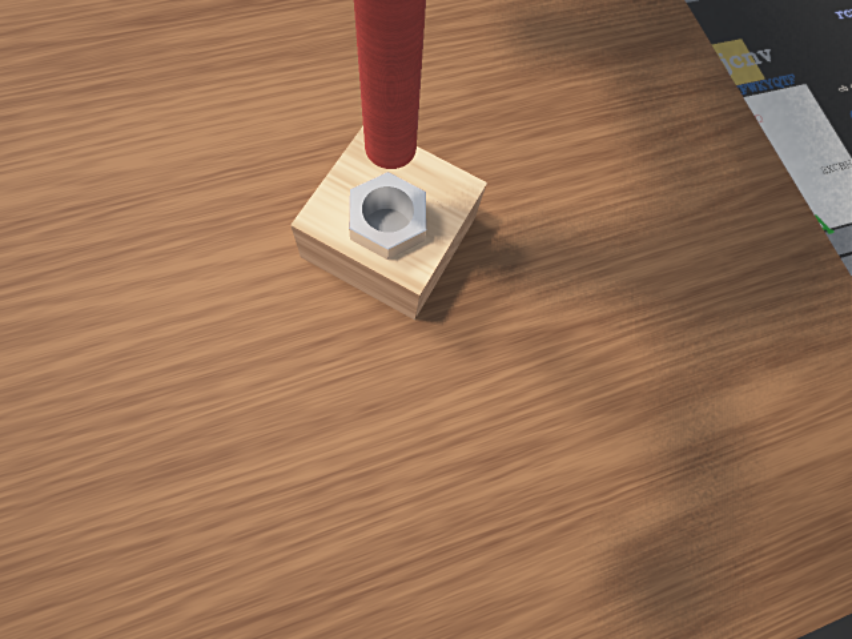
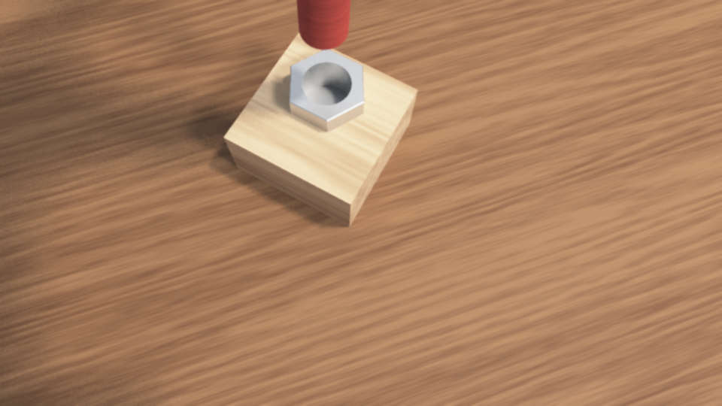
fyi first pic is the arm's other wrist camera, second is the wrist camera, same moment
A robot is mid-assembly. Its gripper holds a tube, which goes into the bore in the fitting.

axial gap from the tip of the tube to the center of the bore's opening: 36.0 mm
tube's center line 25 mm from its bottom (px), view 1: (390, 91)
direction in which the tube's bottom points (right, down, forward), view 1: [-0.06, 0.33, 0.94]
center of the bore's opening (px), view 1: (388, 209)
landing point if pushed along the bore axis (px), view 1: (388, 204)
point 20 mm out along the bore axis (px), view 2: (325, 53)
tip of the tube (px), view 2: (323, 28)
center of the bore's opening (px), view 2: (326, 83)
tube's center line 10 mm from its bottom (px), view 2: (323, 8)

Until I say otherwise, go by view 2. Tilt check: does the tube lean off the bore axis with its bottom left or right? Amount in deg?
1° left
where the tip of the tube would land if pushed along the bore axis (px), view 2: (326, 87)

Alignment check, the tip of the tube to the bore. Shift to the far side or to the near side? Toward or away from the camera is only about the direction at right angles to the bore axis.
far side
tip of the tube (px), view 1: (390, 147)
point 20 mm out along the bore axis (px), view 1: (389, 180)
